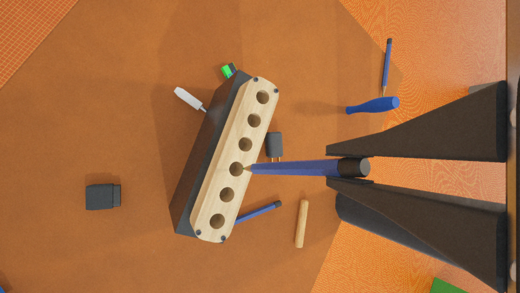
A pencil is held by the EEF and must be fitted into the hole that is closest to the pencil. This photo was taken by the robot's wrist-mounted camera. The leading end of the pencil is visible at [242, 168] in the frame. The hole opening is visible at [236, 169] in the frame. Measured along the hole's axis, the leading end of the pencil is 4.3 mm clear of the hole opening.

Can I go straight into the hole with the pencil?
No. Swing the pencil's tail end 7.0 degrees toward the bottom of the picture and 4.5 degrees nearer to the camera, pivoting on its leading end. Shift the pencil 2 mm toward the bottom of the picture and 4 mm nearer to the camera. Then slide it straight in.
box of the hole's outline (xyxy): [229, 161, 243, 176]
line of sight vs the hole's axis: 19.8 degrees
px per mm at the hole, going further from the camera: 1.0
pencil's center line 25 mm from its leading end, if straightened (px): [253, 171]
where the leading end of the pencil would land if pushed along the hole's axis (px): [241, 168]
